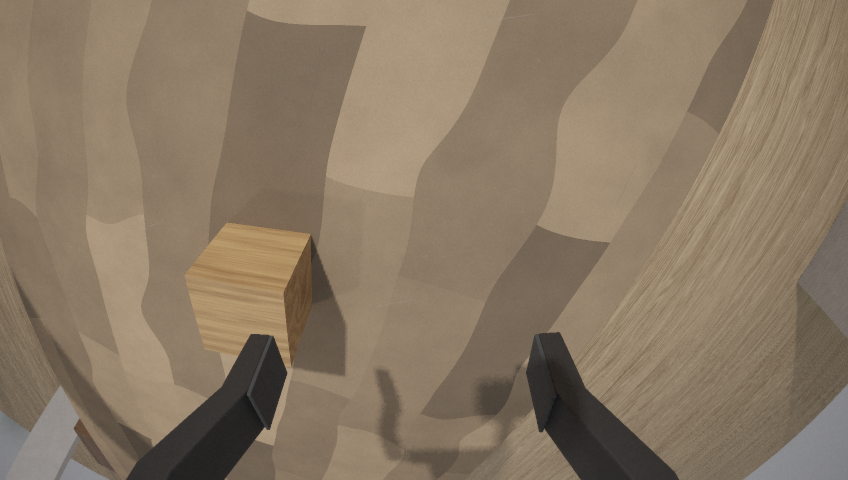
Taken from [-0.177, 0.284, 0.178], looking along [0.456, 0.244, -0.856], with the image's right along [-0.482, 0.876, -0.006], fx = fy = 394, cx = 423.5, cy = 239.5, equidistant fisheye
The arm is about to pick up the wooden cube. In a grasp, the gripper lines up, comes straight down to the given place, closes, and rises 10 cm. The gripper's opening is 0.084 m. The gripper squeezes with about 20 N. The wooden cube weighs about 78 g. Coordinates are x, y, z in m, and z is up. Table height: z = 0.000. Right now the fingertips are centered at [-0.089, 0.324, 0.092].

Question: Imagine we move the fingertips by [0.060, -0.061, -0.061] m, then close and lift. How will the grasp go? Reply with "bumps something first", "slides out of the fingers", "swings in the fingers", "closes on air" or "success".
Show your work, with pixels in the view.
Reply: Open fingertips: [186, 289] and [327, 292]
Their height above the table: 0.031 m
Way in: clear.
The fingers overlap it by 0.020 m from their tips.
Width at the pads: 0.054 m
Once gripped, the pads press on it about 10° from head-on.
Weight: about 78 g
Center of mass: [255, 292], 0.005 m horizontally from the middle of where it's gripped
The pads can hold that.
Answer: success
